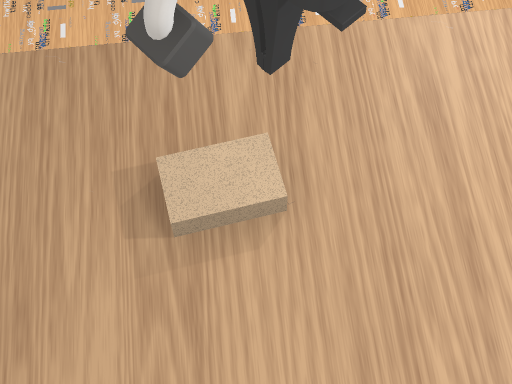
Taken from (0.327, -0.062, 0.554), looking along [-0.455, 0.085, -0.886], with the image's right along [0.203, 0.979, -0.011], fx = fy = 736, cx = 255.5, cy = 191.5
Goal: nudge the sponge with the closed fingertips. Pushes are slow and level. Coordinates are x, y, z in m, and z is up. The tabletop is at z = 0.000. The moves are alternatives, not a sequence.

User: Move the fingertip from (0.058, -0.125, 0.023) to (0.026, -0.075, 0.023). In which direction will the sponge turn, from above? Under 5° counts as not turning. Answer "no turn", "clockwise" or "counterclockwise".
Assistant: clockwise

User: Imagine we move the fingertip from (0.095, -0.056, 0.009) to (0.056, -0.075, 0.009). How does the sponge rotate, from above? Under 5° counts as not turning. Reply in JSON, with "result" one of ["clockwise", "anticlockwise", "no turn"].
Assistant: {"result": "clockwise"}

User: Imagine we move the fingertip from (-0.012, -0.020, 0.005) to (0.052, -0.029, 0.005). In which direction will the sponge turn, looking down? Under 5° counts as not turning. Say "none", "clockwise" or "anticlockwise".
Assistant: clockwise

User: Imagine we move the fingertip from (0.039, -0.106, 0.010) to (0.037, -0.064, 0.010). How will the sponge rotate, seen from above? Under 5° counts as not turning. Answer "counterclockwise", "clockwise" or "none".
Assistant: none

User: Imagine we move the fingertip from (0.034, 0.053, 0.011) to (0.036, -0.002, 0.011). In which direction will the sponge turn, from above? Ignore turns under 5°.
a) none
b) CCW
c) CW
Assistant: a

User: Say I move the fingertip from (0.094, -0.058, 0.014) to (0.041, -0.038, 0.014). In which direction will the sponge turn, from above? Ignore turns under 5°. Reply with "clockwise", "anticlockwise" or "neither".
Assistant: neither

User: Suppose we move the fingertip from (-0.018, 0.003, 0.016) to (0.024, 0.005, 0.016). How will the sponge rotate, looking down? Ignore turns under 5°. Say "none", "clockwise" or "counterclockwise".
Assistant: clockwise

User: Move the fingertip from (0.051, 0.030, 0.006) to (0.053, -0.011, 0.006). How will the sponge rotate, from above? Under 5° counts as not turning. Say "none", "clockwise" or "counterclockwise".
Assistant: clockwise

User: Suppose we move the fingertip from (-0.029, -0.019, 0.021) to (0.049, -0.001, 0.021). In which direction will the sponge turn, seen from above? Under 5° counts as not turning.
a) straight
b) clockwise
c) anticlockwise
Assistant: b
